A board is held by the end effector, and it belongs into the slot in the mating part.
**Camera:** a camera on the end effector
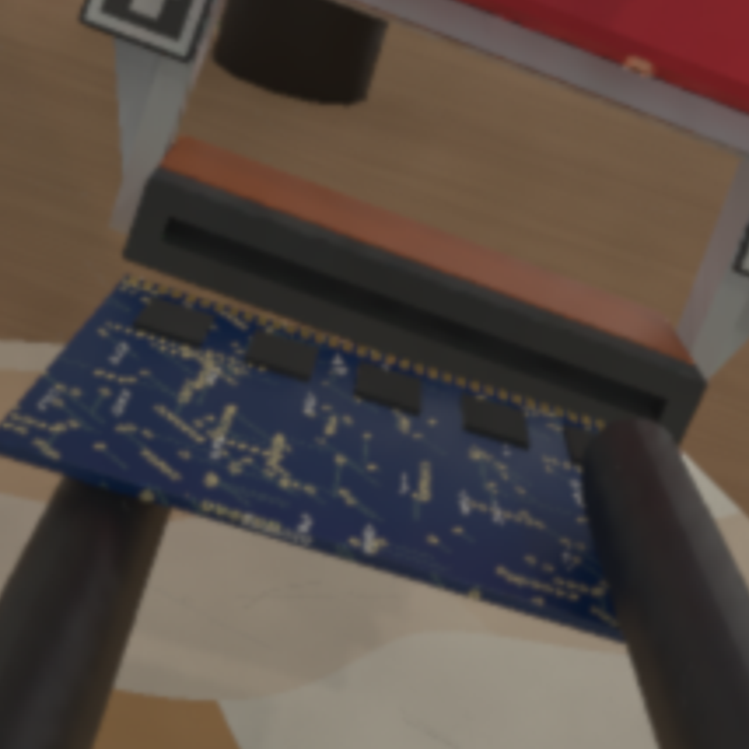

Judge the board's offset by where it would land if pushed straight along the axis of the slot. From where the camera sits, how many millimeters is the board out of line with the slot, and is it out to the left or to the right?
5.0 mm, to the left

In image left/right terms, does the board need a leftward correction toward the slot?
No

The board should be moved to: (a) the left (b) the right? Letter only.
b

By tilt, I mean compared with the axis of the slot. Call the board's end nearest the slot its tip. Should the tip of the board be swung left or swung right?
It should be swung left.

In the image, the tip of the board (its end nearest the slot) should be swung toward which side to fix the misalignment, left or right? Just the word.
left

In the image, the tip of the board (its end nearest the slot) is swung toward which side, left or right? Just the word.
right

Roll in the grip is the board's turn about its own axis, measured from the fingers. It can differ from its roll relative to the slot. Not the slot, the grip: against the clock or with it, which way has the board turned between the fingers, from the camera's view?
with

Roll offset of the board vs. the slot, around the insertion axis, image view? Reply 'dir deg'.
ccw 3.5

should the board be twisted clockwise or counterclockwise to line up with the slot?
clockwise

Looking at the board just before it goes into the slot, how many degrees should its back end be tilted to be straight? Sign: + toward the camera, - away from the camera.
-1.7°

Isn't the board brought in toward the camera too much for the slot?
No

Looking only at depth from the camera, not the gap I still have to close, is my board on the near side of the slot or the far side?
It's on the far side.

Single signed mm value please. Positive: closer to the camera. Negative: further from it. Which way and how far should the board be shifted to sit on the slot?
2.6
